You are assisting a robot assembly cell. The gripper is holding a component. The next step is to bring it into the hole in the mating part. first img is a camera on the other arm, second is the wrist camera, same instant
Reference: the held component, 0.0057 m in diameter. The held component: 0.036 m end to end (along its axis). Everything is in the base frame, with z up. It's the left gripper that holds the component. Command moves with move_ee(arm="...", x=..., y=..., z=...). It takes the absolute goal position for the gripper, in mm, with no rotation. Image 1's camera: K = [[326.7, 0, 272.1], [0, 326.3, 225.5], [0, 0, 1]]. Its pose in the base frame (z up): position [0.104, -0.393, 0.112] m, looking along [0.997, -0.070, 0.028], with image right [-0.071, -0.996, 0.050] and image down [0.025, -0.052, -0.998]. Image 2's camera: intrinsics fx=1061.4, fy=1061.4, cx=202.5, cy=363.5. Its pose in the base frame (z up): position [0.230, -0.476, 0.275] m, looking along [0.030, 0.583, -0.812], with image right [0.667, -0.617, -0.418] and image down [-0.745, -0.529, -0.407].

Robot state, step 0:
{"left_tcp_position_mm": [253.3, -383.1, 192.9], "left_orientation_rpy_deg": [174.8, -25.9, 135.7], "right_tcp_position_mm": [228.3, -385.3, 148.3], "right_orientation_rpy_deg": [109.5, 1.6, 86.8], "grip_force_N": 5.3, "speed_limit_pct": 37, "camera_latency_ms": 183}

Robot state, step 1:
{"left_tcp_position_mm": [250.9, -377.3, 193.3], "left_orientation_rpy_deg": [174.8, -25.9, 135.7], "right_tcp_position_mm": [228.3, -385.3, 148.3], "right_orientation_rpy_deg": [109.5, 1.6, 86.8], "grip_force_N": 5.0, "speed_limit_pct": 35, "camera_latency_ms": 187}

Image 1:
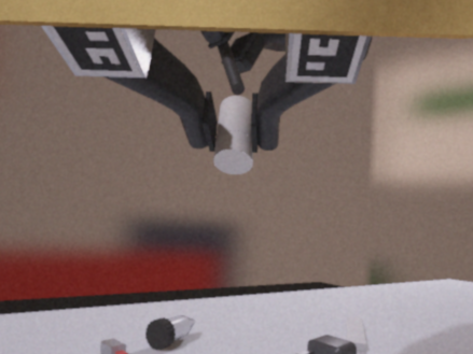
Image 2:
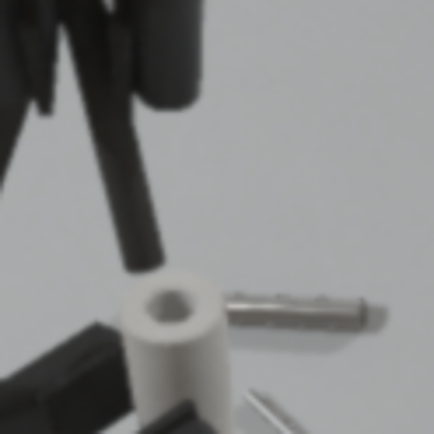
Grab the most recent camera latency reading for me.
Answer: 187 ms
